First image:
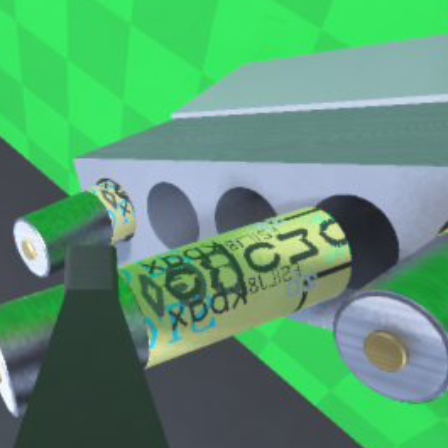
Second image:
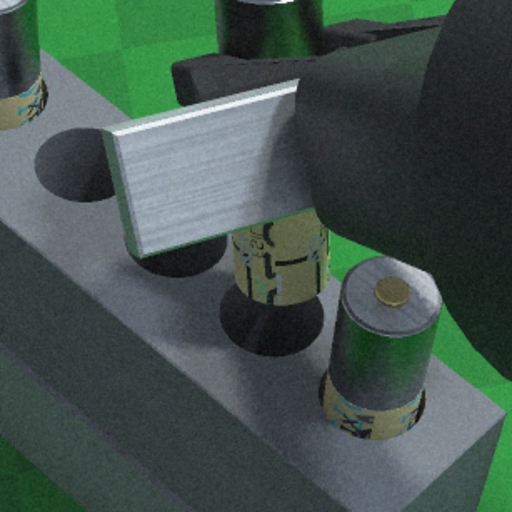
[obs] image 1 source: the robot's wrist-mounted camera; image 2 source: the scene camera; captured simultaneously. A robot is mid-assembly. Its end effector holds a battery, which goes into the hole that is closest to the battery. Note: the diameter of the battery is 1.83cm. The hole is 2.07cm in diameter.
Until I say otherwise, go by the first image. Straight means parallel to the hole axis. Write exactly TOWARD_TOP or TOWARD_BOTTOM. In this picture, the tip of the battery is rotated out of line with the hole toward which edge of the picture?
TOWARD_BOTTOM
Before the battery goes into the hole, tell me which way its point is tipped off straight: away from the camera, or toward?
Toward
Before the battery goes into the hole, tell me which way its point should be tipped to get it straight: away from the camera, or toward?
Away
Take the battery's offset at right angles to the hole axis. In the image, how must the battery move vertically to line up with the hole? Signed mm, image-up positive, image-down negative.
-1.7 mm
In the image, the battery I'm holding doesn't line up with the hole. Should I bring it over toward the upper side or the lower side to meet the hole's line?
lower
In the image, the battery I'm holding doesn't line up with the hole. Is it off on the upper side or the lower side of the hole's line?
upper
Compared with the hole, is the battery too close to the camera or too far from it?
Too close
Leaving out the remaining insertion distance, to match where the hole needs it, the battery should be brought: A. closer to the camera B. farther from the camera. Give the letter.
B
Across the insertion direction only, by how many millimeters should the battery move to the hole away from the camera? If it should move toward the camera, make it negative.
+1.2 mm
